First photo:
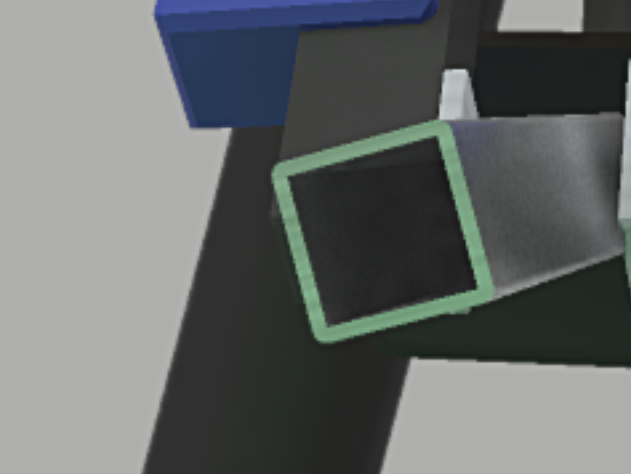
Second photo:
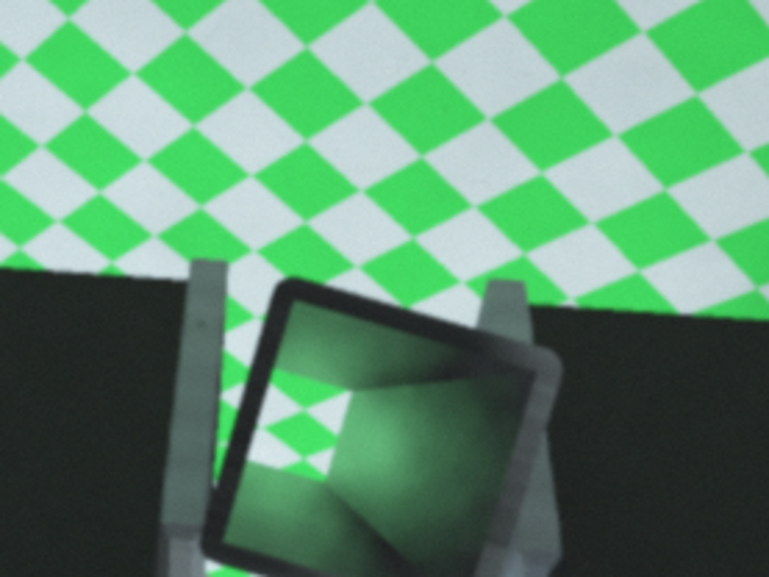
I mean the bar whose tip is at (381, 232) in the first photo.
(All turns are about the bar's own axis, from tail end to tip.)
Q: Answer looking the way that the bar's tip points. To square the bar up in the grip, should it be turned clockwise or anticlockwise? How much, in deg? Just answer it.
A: 12 deg anticlockwise
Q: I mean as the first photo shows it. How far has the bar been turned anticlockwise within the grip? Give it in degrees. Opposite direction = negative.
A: 12
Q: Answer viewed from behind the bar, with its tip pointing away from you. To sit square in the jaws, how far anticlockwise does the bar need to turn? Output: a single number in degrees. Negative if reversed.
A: 12
